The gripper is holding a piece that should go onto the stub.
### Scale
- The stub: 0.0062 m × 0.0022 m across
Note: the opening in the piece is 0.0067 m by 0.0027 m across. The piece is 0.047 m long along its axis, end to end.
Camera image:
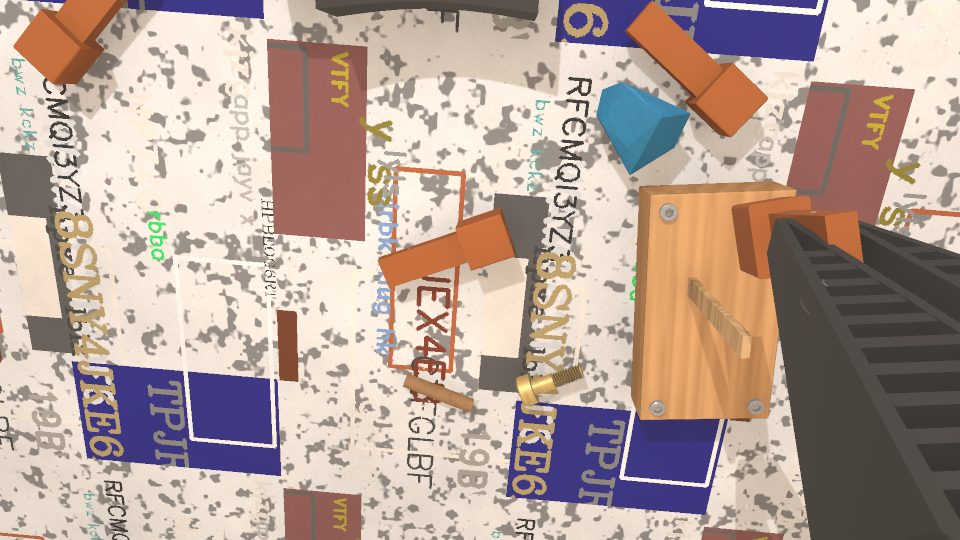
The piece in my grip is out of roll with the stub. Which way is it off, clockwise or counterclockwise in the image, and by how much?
Counterclockwise, by 9°.
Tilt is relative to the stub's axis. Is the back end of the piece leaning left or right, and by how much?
Left, 9°
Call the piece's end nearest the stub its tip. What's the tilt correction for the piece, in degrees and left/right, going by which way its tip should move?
9° left
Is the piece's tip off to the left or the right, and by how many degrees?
The right, 9°
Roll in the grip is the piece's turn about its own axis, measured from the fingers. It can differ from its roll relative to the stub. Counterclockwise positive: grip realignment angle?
-8°
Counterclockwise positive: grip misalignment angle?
+8°
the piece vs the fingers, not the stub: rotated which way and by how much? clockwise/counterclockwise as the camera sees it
counterclockwise, 8°
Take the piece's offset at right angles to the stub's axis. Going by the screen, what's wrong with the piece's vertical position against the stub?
It's high
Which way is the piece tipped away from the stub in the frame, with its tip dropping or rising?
dropping
